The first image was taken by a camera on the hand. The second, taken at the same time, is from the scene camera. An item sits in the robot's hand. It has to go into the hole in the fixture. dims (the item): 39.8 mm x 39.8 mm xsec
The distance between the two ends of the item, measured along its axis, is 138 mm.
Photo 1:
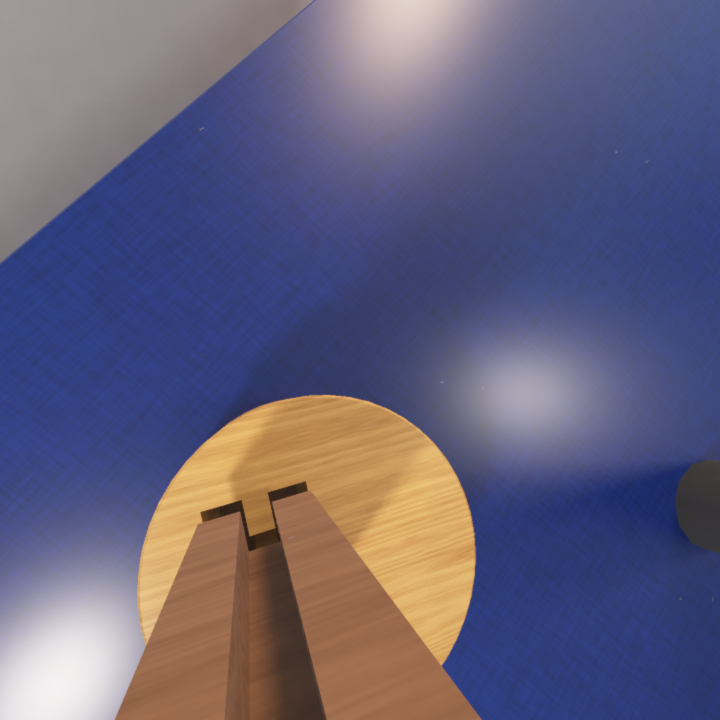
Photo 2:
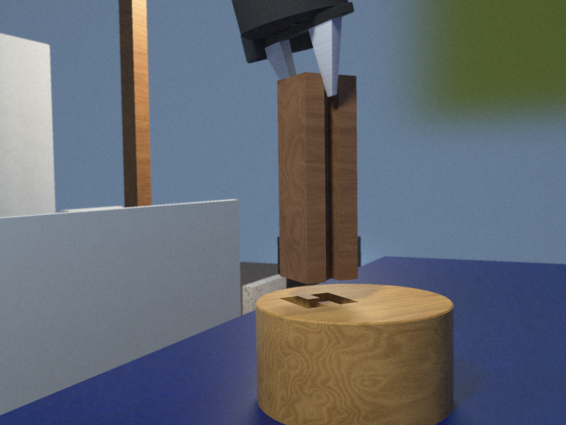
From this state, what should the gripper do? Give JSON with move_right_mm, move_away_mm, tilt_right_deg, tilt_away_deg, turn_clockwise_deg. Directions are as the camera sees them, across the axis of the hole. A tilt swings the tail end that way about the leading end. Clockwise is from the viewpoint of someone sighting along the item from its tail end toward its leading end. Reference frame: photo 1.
{"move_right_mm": -0.1, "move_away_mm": 0.0, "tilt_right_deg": 0, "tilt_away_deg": 0, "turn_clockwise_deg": 0}
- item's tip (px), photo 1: (268, 562)
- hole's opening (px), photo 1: (266, 548)
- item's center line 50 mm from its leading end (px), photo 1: (278, 634)
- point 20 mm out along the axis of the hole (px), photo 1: (268, 566)
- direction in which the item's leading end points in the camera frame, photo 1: [-0.25, 0.10, 0.96]
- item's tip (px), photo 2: (318, 277)
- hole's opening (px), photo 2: (318, 300)
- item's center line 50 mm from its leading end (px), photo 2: (317, 206)
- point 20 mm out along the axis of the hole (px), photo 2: (317, 271)
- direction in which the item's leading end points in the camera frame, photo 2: [0.01, 1.00, 0.06]
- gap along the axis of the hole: 16 mm
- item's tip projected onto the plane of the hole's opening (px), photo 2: (318, 300)
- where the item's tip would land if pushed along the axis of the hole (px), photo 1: (266, 548)
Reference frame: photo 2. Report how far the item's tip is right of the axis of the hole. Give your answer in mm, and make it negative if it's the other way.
0
